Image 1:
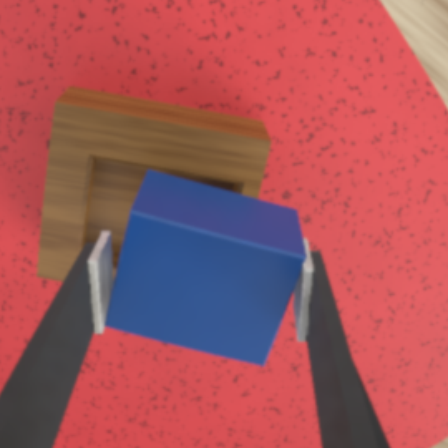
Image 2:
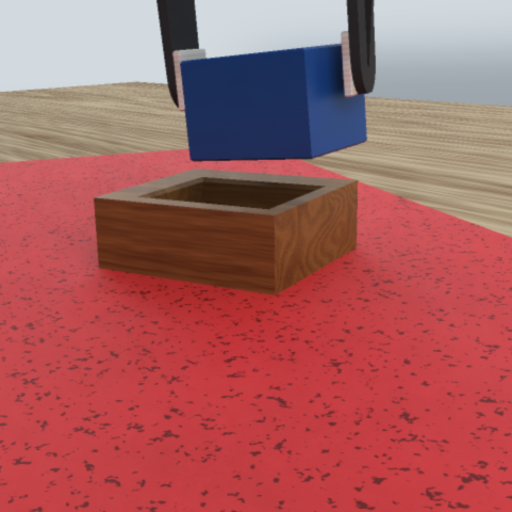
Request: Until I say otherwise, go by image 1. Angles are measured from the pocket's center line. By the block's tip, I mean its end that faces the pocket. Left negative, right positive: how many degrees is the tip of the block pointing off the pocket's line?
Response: 5°
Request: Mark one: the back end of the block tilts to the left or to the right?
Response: left
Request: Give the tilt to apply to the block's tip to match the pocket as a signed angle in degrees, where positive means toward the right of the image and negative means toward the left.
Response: -5°
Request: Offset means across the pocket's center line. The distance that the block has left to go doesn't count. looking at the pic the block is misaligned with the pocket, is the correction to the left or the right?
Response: to the left
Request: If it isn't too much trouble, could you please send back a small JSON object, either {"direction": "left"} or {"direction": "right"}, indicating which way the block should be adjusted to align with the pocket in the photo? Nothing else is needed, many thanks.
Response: {"direction": "left"}
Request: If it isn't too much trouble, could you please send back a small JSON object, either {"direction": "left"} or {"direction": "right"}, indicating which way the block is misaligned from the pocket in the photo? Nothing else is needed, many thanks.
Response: {"direction": "right"}
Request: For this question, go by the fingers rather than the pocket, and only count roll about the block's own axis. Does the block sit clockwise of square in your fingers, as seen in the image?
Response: Yes
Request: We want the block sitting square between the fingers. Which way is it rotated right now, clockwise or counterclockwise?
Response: Right now it's rotated clockwise, by 14°.
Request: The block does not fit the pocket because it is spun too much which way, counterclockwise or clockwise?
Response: clockwise
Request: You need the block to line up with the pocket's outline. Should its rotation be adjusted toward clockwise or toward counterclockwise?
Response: It should be adjusted toward counterclockwise.
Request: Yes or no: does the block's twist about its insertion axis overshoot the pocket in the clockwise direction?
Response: Yes
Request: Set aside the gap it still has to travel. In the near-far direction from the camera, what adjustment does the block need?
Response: Move it farther from the camera.
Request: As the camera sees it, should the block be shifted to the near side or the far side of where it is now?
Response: the far side
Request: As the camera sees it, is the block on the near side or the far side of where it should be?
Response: the near side
